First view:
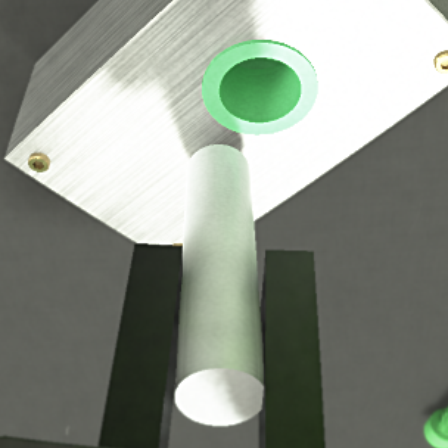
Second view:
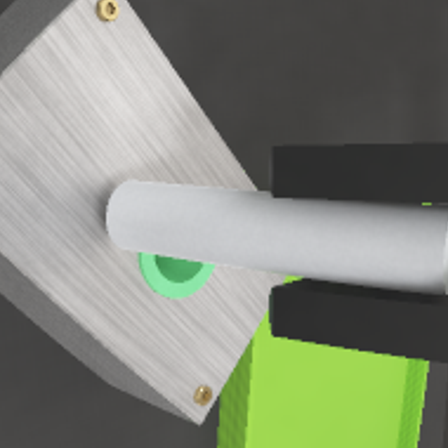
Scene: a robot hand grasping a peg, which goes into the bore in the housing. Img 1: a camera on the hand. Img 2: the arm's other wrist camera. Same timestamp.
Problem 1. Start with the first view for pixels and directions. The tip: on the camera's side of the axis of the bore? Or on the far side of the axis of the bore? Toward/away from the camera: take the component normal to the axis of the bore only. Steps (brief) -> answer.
The first view: tip at [218, 171], bore at [260, 91]
The second view: tip at [129, 215], bore at [182, 245]
Let g be the gap along the axis, d the offset away from the first view's camera, and s the offset to the right in the first view
s ≈ -8.3 mm
In the first view it looks 15.1 mm out along the axis: 0.61 g + 0.79 d + 0.04 s = 15.1
In the second view it looks -10.2 mm out along the axis: 0.69 g - 0.7 d + 0.2 s = -10.2
Solving: g = 4.2 mm, d = 16.3 mm
Answer: Far side

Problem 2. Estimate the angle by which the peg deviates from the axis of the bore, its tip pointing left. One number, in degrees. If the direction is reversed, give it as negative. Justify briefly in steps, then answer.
Tip at [218, 171]
50 mm back along its center line: [220, 361]
If it were straight, that would be at [215, 398]
The difference has a component of 6.5 px right
At about 6.86 px/mm, that's 6.5 / 6.86 = 0.9 mm
Its rear end leans asin(0.9 / 50) = 1° that way, so its tip points left
Answer: +1

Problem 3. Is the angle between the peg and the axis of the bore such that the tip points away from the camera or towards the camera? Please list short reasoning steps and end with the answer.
If it were straight, the peg would be seen about 44° from end-on
It's seen about 33° from end-on
Its rear end leans 44 - 33 = 11° towards the camera, so its tip points away from the camera
Answer: Away

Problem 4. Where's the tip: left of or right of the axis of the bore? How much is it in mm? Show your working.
Tip at [218, 171], bore at [260, 91]
Gap along the axis ≈ 4.1 mm
Pushed straight in, it lands at [218, 157]
Its miss has a component of 43.2 px left
Scale that way ≈ 5.22 px/mm
Offset = 43.2 / 5.22 = 8.3 mm
Answer: 8.3 mm left
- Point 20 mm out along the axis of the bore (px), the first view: [264, 165]
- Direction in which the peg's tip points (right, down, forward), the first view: [0.00, -0.43, 0.90]
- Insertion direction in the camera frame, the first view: [0.01, -0.59, 0.81]
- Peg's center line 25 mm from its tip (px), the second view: [251, 230]
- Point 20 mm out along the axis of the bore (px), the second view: [258, 259]
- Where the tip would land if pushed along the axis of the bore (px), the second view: [116, 212]

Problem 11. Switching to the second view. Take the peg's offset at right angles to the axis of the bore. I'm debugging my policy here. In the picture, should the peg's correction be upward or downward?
Downward

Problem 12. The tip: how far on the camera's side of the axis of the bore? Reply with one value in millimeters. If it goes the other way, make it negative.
+17.9

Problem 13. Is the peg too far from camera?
No
